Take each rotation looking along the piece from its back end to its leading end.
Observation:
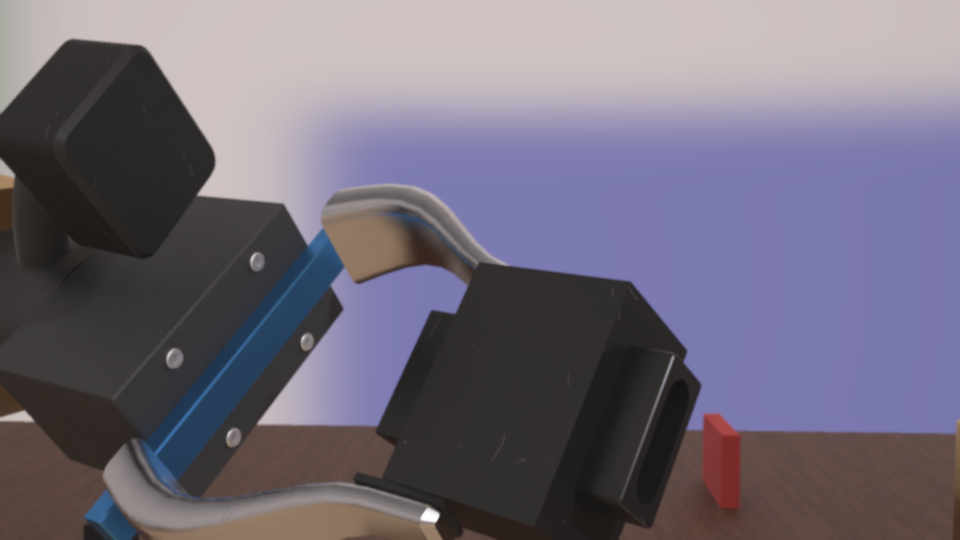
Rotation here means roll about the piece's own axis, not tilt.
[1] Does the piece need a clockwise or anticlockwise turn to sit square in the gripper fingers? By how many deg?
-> anticlockwise, 16.8 degrees
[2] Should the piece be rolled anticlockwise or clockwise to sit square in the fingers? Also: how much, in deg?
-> anticlockwise, 16.8 degrees
